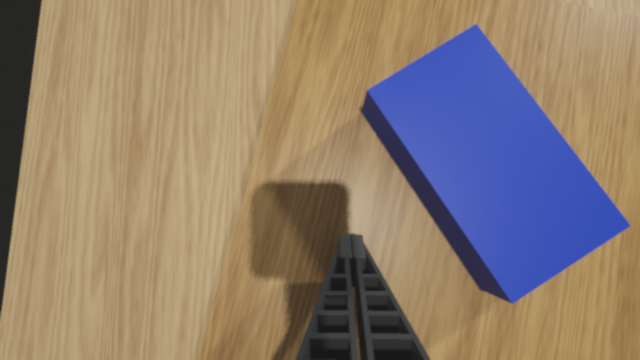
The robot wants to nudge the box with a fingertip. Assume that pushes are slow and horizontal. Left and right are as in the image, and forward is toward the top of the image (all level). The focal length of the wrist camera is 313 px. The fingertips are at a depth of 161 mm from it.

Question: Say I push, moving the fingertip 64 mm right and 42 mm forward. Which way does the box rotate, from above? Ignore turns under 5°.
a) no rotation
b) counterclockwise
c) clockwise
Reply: a

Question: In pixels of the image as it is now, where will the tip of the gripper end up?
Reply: (471, 167)

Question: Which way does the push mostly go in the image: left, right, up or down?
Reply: right

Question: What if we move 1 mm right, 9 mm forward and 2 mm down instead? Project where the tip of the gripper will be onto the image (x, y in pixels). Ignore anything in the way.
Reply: (351, 230)

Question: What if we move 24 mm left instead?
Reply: (304, 248)

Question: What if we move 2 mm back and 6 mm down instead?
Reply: (349, 252)

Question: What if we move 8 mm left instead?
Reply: (334, 248)
